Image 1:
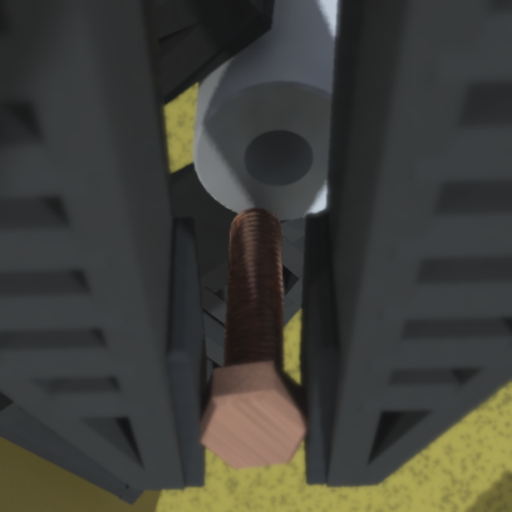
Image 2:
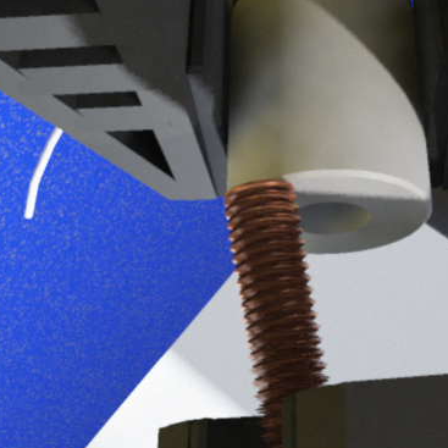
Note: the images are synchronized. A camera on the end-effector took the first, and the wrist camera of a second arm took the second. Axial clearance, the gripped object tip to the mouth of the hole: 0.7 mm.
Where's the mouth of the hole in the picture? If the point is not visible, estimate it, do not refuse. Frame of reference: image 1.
(278, 158)
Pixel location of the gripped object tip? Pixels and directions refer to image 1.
(256, 229)
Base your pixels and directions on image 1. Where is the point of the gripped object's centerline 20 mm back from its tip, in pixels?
(254, 341)
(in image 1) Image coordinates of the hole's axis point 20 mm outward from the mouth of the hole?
(278, 302)
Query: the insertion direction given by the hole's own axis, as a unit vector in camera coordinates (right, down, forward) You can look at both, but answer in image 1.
[0.04, -0.85, 0.53]
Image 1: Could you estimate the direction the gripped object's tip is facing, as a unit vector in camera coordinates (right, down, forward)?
[0.05, -0.73, 0.68]
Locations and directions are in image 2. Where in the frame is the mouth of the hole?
(329, 219)
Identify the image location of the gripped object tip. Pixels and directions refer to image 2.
(258, 191)
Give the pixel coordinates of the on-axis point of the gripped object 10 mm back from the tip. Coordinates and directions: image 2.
(279, 313)
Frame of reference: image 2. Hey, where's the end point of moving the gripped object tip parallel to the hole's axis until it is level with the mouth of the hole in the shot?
(258, 183)
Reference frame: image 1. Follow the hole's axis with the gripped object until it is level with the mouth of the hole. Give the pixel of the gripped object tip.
(256, 224)
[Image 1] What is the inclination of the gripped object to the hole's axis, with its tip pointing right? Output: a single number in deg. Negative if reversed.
-0.2
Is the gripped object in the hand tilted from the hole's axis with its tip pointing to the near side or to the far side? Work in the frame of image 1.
Far side
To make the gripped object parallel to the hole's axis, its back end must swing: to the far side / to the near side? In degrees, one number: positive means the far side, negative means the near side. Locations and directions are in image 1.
11.3
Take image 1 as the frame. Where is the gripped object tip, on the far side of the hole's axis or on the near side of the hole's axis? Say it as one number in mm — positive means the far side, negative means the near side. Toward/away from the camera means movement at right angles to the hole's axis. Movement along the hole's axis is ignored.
9.3
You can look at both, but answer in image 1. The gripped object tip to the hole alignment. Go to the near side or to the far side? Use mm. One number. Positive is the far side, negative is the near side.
-9.3
